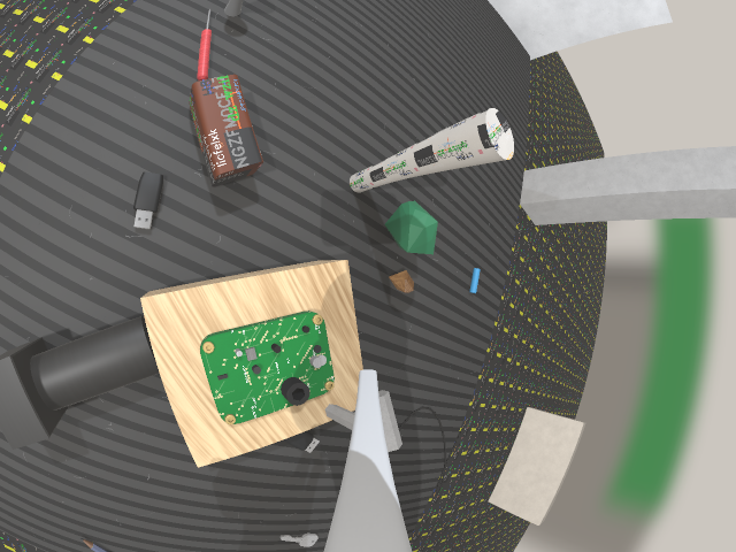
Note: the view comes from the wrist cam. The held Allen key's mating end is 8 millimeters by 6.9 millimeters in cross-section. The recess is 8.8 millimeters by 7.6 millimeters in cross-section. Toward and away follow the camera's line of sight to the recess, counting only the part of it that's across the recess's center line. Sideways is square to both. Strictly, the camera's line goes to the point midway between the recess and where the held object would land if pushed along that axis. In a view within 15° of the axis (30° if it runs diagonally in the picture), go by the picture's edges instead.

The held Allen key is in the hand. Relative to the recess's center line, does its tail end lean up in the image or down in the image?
Up
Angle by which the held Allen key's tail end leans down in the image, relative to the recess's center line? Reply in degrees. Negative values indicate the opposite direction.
-5
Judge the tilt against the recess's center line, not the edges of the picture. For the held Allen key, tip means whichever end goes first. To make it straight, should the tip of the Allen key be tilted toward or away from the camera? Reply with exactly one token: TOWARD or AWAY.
TOWARD
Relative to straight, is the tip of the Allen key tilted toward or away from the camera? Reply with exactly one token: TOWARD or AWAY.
AWAY
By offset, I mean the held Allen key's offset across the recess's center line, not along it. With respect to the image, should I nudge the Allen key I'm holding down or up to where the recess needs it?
down
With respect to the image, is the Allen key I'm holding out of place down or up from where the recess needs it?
up
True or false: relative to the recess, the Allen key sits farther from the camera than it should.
True
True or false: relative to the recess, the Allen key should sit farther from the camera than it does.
False
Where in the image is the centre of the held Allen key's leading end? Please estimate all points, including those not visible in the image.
(331, 410)
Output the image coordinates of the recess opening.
(298, 394)
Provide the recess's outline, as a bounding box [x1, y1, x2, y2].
[292, 388, 304, 400]
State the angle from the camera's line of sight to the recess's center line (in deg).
32°
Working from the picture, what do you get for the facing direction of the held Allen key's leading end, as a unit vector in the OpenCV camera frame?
[-0.51, 0.18, 0.84]
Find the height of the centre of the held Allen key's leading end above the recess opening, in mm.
29.1 mm
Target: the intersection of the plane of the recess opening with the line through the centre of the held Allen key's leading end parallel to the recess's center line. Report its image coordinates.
(308, 391)
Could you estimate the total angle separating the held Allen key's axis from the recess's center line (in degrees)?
13°
